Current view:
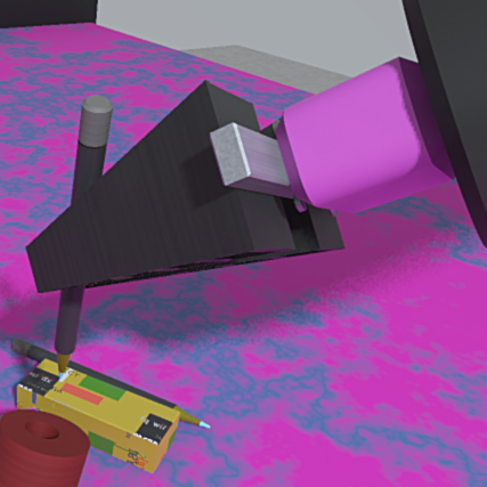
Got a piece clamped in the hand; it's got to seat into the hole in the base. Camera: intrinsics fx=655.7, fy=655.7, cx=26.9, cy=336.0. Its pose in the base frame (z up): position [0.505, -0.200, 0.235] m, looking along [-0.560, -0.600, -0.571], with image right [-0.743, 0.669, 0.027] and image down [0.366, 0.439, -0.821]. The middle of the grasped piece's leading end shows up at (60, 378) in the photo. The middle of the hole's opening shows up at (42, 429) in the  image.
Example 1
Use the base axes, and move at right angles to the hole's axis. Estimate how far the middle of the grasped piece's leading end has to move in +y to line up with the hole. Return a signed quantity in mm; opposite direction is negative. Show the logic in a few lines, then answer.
Move right ≈ -1.5 mm, along [-0.58, 0.80, -0.16]
Move away from the camera ≈ 1.8 mm, along [-0.74, -0.60, -0.30]
y: -1.5 × 0.8 + 1.8 × -0.6 = -2.3 mm
Final answer: -2.3

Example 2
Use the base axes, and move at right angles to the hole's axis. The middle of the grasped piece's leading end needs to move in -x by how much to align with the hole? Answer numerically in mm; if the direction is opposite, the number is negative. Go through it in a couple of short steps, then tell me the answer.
Move right ≈ -1.5 mm, along [-0.58, 0.80, -0.16]
Move away from the camera ≈ 1.8 mm, along [-0.74, -0.60, -0.30]
x: -1.5 × -0.58 + 1.8 × -0.74 = -0.5 mm
Final answer: +0.5

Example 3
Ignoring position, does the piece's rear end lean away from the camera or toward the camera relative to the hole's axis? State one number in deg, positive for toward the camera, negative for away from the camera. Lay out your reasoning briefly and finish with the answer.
If it were straight, the piece would be seen about 69° from end-on
It's seen about 38° from end-on
Its rear end leans 69 - 38 = 31° toward the camera, so its leading end points away from the camera
Final answer: +31

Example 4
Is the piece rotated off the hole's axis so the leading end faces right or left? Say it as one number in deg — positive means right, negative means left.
+5

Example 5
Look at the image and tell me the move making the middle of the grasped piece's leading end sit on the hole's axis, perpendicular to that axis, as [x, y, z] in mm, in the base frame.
[-0.4, -2.2, -0.3]

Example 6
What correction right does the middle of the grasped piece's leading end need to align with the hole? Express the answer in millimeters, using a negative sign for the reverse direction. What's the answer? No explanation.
-1.5

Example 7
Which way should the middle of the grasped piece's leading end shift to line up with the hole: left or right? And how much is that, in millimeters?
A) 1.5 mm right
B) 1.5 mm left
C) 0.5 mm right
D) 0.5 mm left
B

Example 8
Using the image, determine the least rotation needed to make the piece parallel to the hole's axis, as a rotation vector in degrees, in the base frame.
[14, -28, 3]
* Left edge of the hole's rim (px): (24, 424)
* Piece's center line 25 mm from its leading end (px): (65, 338)
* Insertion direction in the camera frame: [-0.24, 0.92, 0.32]
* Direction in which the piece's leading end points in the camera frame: [-0.04, 0.66, 0.75]
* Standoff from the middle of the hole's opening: 25.8 mm
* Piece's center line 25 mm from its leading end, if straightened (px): (76, 322)
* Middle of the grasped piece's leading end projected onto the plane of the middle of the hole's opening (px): (45, 432)
